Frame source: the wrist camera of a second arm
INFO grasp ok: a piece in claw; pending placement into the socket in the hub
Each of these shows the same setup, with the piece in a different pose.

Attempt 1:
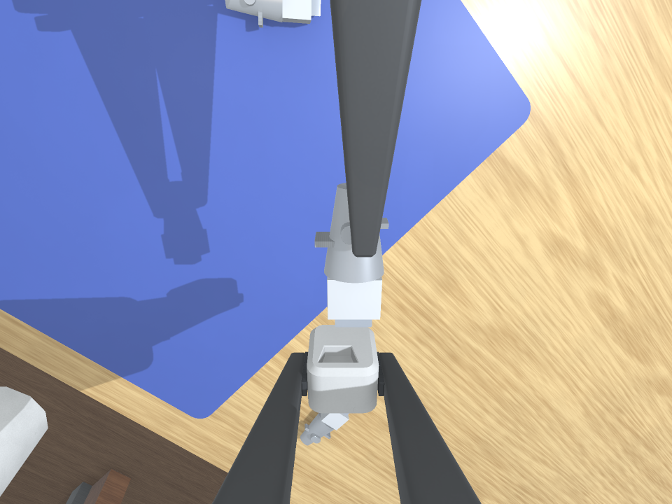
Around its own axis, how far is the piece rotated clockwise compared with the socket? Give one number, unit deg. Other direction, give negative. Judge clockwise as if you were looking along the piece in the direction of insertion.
0

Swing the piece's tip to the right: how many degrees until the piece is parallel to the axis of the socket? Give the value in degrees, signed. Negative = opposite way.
0

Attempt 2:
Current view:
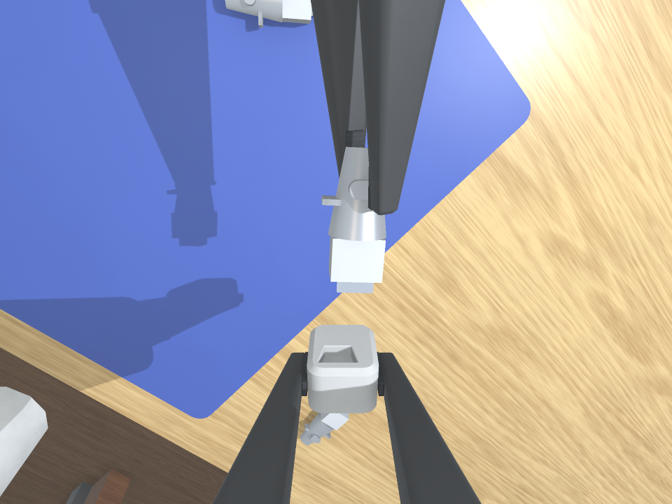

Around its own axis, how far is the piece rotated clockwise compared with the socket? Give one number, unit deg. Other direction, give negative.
-4

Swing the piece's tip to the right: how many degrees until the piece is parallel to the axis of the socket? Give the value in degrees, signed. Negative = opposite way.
3

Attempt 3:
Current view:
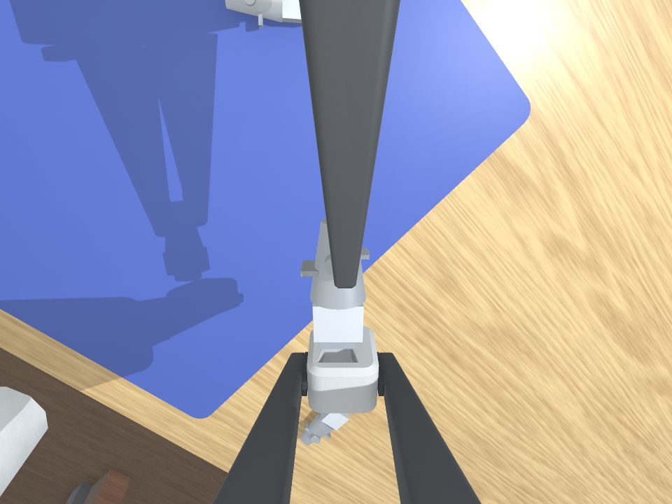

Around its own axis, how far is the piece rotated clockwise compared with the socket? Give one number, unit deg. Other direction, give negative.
0

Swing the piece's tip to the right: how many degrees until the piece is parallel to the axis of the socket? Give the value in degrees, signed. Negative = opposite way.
0

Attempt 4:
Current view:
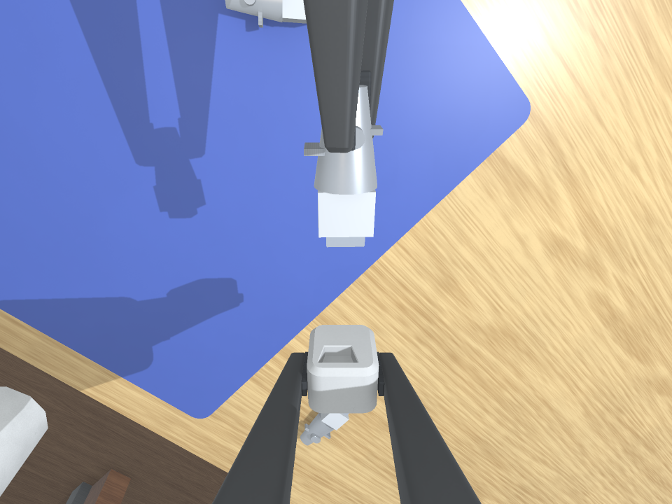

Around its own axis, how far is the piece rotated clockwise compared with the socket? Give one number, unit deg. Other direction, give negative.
-2

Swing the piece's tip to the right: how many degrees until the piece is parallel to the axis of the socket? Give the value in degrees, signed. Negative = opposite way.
0

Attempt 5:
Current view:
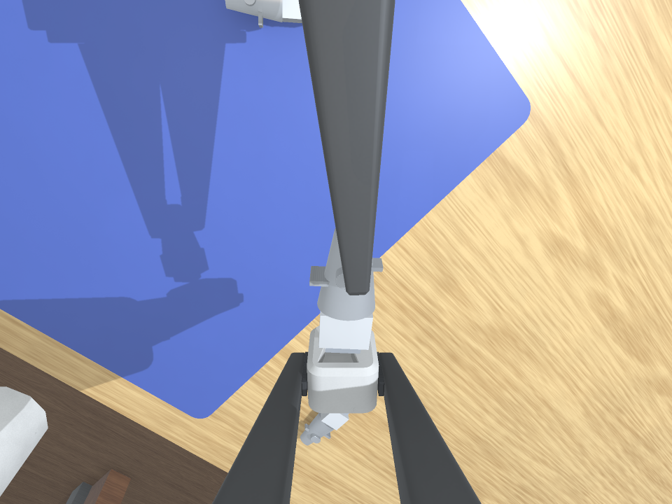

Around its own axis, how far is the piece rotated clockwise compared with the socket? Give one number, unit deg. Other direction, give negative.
0

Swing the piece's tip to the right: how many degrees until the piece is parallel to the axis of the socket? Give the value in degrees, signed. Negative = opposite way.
3
